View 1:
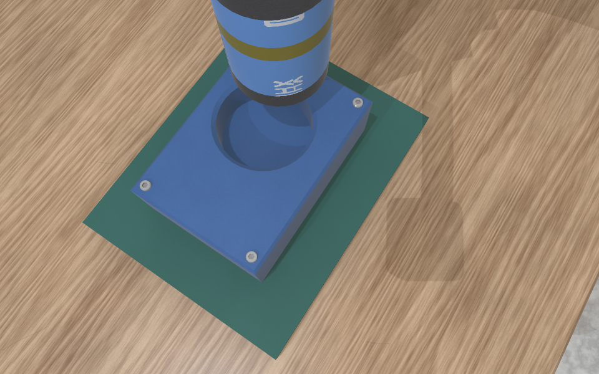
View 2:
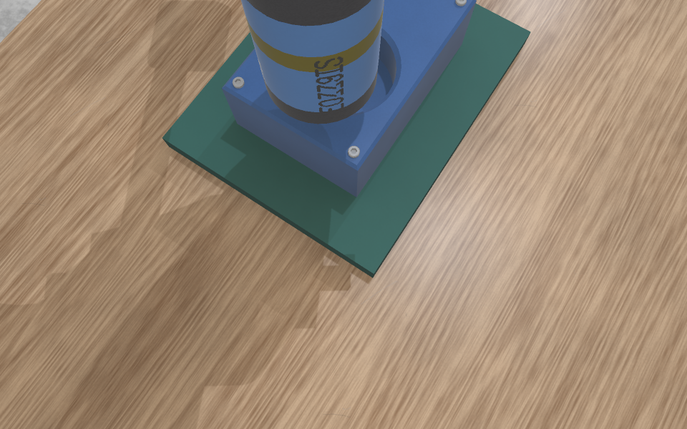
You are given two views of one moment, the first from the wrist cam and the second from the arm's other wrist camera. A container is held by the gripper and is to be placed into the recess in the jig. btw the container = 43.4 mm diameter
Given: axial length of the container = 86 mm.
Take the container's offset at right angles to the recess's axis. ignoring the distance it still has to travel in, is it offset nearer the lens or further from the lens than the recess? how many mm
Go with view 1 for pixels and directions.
further from the lens, 16.7 mm

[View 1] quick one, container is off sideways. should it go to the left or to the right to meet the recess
to the left

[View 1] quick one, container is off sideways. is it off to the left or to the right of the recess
to the right
